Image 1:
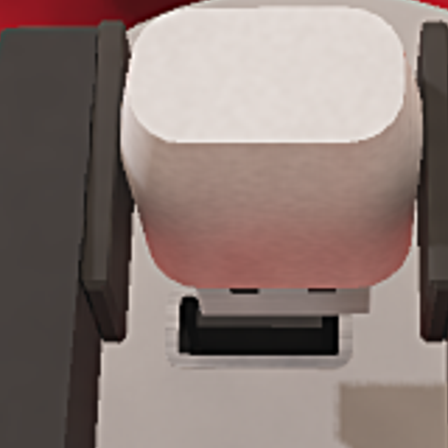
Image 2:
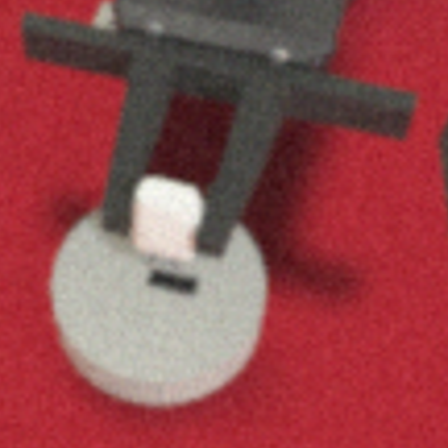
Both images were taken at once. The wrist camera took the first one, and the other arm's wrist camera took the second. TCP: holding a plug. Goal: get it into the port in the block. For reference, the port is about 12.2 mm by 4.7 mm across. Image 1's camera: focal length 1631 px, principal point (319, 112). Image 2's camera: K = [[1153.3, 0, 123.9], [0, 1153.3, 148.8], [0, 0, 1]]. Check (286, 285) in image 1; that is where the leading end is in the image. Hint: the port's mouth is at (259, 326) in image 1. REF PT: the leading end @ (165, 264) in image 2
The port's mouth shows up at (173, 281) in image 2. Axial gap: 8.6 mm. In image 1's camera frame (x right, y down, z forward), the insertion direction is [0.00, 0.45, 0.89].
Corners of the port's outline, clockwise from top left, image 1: (180, 296), (339, 297), (339, 356), (177, 355)
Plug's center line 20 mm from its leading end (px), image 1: (275, 172)
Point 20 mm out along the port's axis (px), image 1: (248, 222)
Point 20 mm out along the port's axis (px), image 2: (173, 245)
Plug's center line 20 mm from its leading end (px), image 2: (166, 224)
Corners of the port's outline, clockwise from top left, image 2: (153, 268), (196, 280), (192, 294), (149, 283)
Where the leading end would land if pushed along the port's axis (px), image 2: (165, 279)
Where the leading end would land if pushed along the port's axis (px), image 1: (288, 326)
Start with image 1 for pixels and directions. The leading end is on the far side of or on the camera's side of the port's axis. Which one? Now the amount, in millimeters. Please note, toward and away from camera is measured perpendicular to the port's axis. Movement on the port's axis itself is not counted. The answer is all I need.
0.2 mm to the camera's side
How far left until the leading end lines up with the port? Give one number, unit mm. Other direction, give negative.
+2.2
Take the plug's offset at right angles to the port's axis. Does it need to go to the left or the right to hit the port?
left
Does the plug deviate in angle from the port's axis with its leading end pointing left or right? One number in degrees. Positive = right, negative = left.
+1
